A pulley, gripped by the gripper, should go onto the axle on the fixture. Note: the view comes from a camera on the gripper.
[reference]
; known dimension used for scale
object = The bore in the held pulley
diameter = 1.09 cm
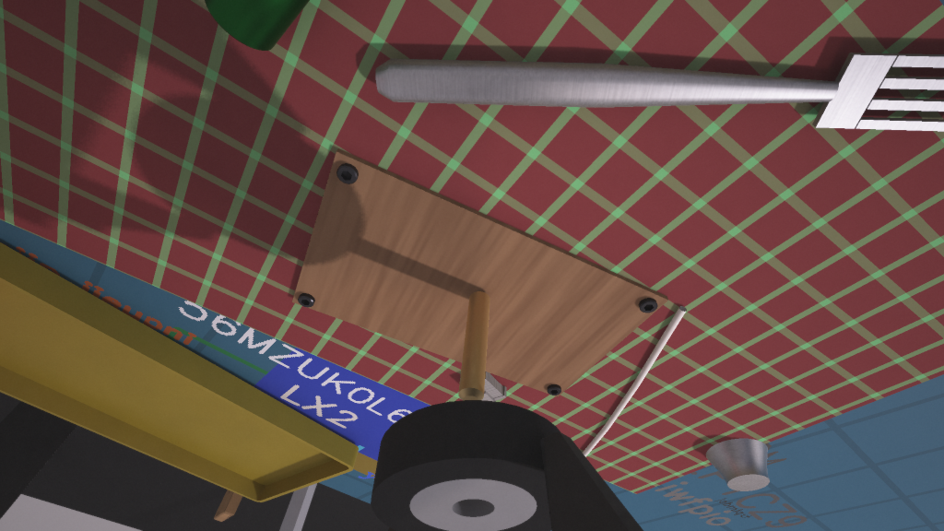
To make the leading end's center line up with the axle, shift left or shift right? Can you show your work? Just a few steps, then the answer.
Leading end at (473, 451), axle at (470, 400)
Gap along the axis ≈ 18.1 mm
Pushed straight on, it lands at (477, 395)
Its miss has a component of 6.3 px right
Scale that way ≈ 3.17 px/mm
Offset = 6.3 / 3.17 = 2.0 mm
Answer: left
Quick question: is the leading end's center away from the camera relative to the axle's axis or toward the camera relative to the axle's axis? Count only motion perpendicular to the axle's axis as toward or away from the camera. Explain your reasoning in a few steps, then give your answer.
Leading end at (473, 451), axle at (470, 400)
Gap along the axis ≈ 18.1 mm
Pushed straight on, it lands at (477, 395)
Its miss has a component of 5.0 px toward the camera
Scale that way ≈ 1.78 px/mm
Offset = 5.0 / 1.78 = 2.8 mm
Answer: toward
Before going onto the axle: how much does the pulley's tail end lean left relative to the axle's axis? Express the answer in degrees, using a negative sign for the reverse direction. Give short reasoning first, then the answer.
Leading end at (473, 451)
10 mm back along its center line: (473, 488)
If it were straight, that would be at (470, 488)
The difference has a component of 2.9 px right
At about 3.79 px/mm, that's 2.9 / 3.79 = 0.8 mm
Its tail end leans asin(0.8 / 10) = 5° that way, so its leading end points left
Answer: -5
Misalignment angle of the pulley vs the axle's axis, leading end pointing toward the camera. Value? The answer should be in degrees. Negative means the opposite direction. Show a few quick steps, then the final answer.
If it were straight, the pulley would be seen about 64° from end-on
It's seen about 62° from end-on
Its tail end leans 64 - 62 = 2° toward the camera, so its leading end points away from the camera
Answer: -2
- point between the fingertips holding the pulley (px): (471, 478)
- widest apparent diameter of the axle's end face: 15 px
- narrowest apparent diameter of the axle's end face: 8 px
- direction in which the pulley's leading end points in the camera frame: [0.00, -0.63, 0.77]
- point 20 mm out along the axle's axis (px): (465, 462)
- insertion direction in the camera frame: [0.08, -0.65, 0.76]
